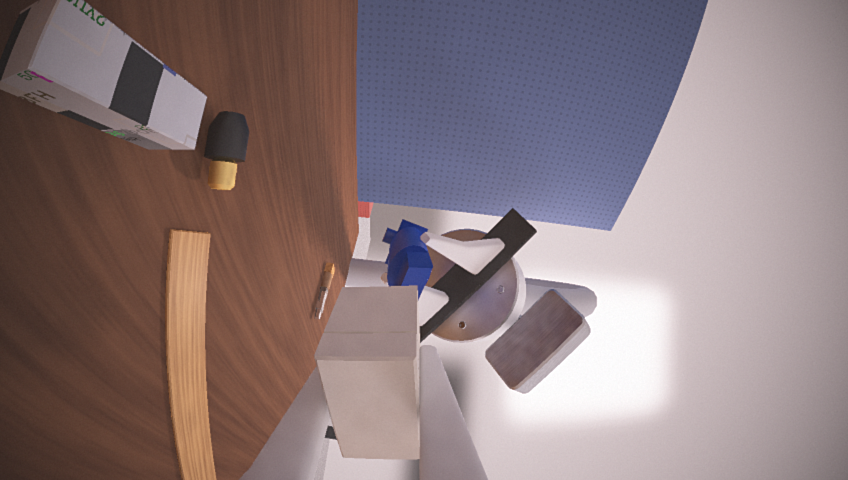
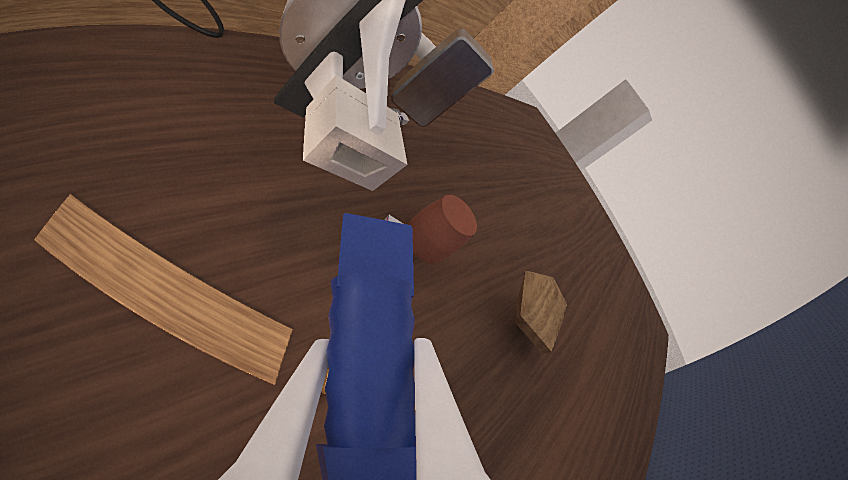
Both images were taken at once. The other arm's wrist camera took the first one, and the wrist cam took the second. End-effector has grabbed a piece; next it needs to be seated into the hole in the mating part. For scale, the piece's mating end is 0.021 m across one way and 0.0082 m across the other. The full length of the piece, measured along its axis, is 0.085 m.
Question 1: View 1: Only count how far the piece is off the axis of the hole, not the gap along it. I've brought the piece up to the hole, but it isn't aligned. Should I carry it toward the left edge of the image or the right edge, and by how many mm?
The left edge, 6.8 mm
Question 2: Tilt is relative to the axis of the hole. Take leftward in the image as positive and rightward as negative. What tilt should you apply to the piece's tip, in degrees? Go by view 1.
3°
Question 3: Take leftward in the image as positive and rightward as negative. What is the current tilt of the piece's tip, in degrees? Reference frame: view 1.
-3°
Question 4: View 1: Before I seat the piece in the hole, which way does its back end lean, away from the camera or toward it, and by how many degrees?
Away from the camera, by 7 degrees.
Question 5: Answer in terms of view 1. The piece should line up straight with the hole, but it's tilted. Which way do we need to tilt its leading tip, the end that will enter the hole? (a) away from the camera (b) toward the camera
a
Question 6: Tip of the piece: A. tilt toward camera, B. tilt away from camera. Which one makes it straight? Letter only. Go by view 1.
B
